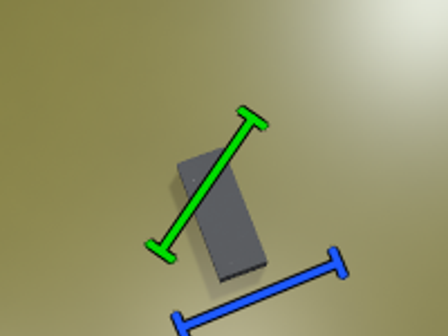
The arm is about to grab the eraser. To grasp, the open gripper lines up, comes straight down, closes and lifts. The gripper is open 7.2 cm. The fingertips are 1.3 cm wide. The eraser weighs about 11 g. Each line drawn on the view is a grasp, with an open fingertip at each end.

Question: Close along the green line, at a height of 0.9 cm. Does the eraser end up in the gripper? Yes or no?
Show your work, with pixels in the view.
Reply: Open fingertips: (160, 251) and (252, 118)
Way in: clear.
The fingers overlap it by 0.3 cm from their tips.
Width at the pads: 3.2 cm
Once gripped, the pads press on it about 5° from head-on.
Weight: about 11 g
Center of mass: (221, 214), 1.5 cm horizontally from the middle of where it's gripped
The pads can hold that.
Answer: Yes
